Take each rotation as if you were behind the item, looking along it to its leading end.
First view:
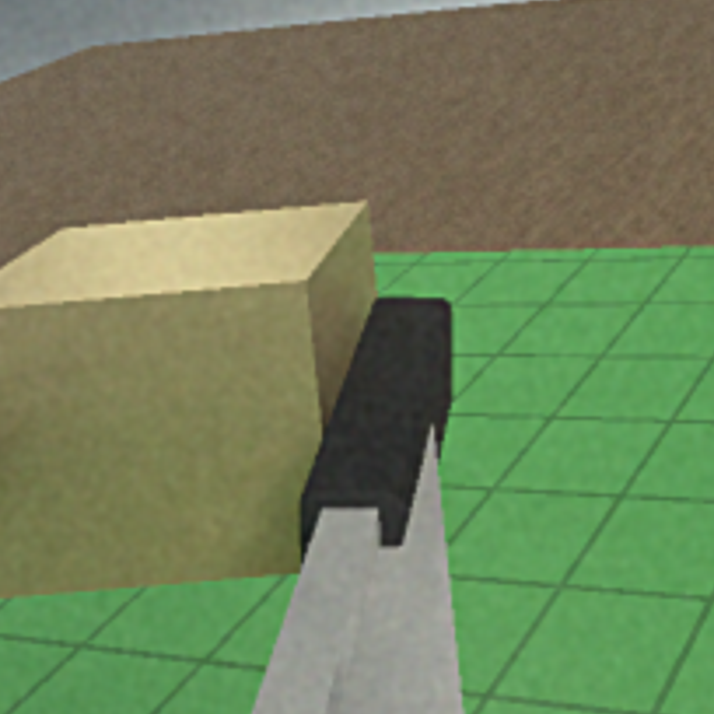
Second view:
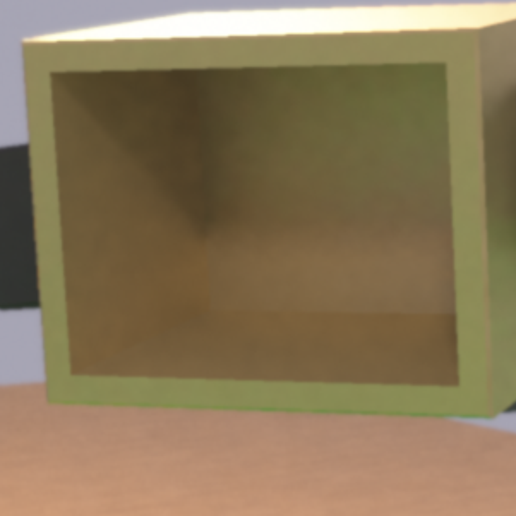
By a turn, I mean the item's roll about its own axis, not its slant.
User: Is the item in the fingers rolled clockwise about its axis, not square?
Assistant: No

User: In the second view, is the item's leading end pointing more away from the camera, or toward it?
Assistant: Toward

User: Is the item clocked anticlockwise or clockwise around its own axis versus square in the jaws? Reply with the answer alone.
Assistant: Anticlockwise
